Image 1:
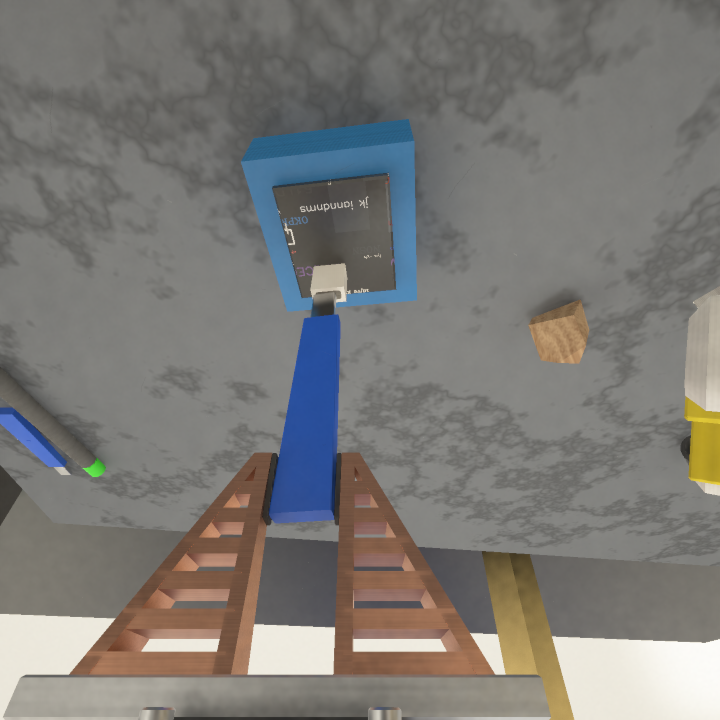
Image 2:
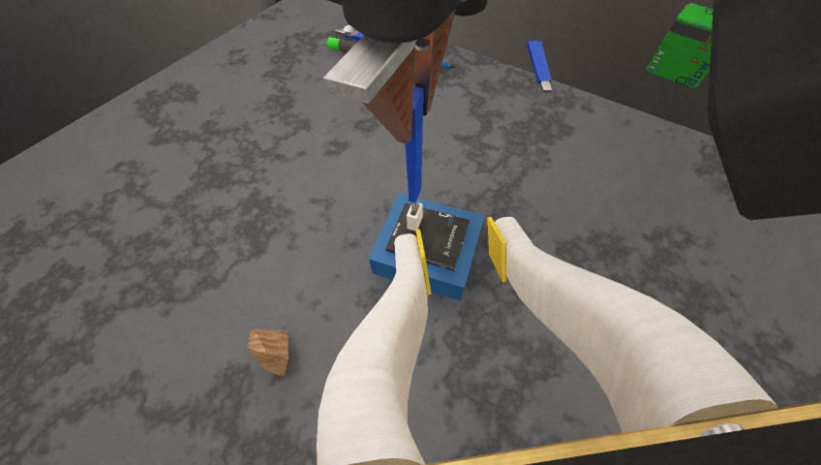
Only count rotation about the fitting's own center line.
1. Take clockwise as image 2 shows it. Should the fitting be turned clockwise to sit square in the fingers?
Yes
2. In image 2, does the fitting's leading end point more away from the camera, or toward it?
Away
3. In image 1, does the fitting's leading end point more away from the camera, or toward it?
Away
